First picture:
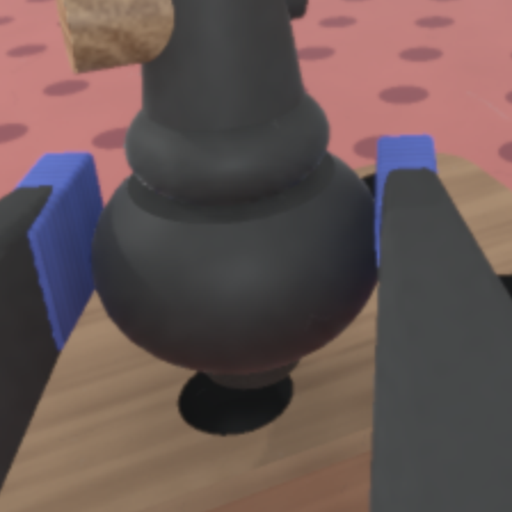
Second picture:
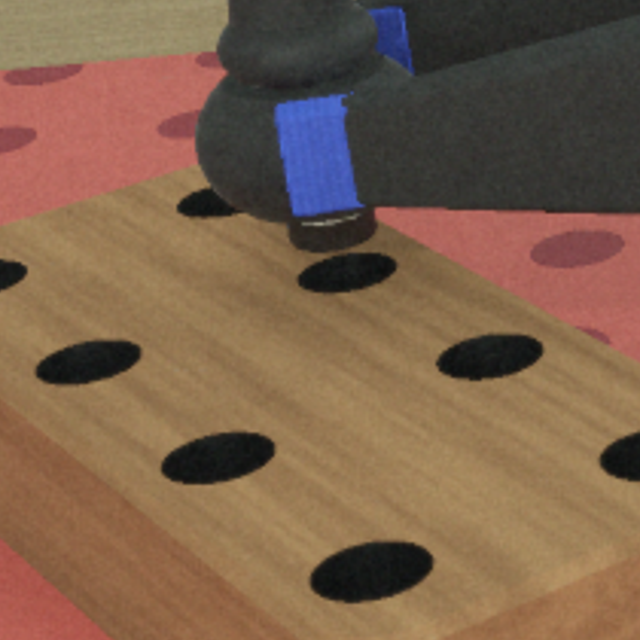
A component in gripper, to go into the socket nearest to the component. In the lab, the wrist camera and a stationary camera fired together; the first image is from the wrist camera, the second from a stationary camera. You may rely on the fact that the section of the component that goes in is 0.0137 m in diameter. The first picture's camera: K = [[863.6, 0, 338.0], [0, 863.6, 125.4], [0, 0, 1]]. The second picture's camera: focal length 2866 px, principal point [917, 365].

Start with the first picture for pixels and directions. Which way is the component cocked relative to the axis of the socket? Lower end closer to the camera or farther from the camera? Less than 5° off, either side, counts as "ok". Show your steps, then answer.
If it were straight, the component would be seen about 53° from end-on
It's seen about 53° from end-on
Its tail end leans 53 - 53 = 0°
Final answer: ok
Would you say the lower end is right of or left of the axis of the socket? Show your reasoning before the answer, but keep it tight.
Lower end at [252, 356], socket at [236, 393]
Gap along the axis ≈ 5.3 mm
Pushed straight in, it lands at [256, 388]
Its miss has a component of 21.0 px right
Scale that way ≈ 7.52 px/mm
Offset = 21.0 / 7.52 = 2.8 mm
Final answer: Right
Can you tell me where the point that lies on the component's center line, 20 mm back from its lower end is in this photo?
[237, 224]
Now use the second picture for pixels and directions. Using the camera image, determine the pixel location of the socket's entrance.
[347, 272]
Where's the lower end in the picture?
[334, 236]
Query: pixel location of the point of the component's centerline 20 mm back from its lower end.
[311, 115]
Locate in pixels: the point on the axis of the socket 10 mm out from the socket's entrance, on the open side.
[336, 213]
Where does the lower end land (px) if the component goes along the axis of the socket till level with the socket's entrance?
[340, 267]
